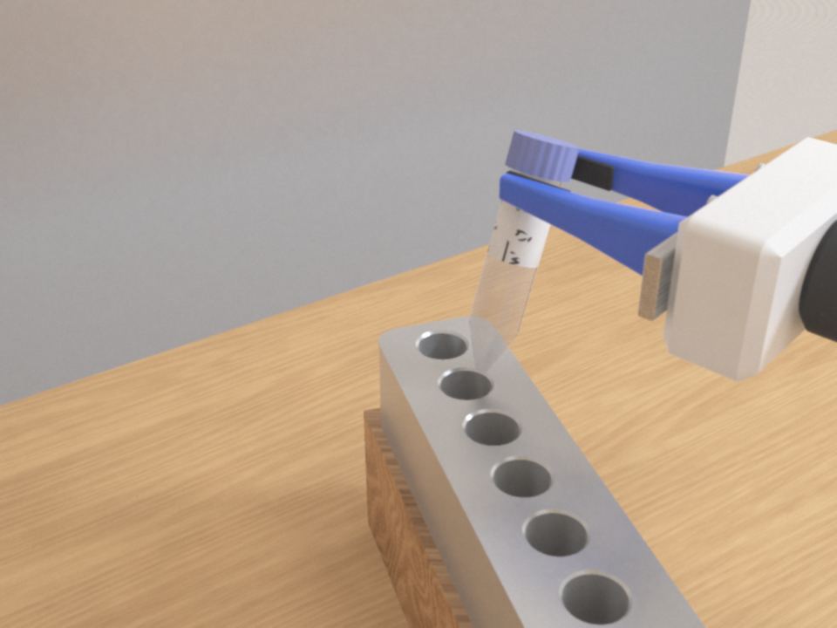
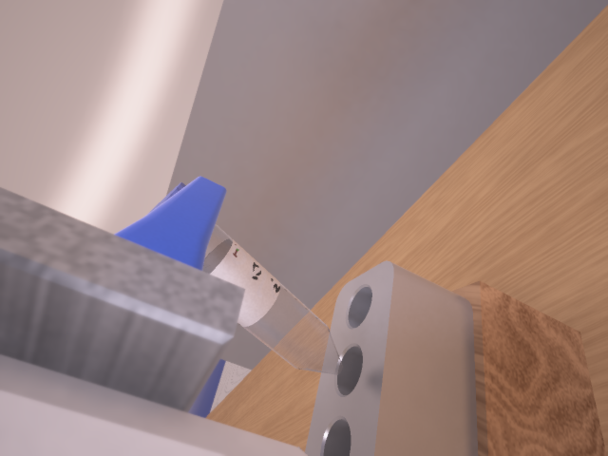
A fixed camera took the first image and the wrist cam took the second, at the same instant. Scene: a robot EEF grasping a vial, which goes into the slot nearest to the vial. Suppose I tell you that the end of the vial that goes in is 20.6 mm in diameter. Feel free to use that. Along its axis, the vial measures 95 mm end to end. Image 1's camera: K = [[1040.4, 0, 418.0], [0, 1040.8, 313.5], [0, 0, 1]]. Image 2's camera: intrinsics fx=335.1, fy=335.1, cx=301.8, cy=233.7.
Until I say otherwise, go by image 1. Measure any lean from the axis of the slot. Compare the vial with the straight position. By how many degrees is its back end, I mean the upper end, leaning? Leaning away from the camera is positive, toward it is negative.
+17°

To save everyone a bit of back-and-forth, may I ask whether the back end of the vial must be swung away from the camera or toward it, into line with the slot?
Toward

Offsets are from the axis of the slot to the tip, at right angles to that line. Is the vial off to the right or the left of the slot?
It's off to the right.

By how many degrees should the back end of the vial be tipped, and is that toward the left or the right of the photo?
13°, toward the left.

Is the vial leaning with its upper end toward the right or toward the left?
Its upper end is leaning toward the right.

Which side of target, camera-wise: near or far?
Near.

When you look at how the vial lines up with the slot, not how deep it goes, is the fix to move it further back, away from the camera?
Yes
